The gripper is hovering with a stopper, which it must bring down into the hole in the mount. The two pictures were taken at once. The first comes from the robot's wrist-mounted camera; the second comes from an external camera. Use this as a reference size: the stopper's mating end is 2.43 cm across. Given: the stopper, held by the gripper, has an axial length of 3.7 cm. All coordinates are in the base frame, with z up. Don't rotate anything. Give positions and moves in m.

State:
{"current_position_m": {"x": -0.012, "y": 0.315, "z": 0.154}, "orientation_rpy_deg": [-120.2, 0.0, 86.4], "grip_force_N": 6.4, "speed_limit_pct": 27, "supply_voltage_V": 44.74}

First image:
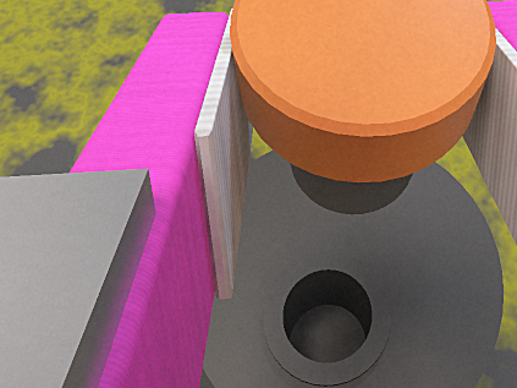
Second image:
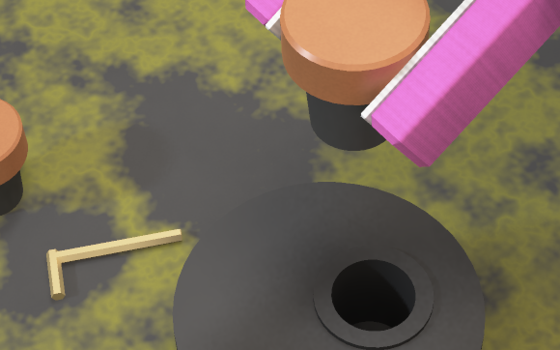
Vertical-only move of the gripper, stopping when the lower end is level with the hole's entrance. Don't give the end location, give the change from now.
{"x": 0.000, "y": 0.000, "z": -0.082}
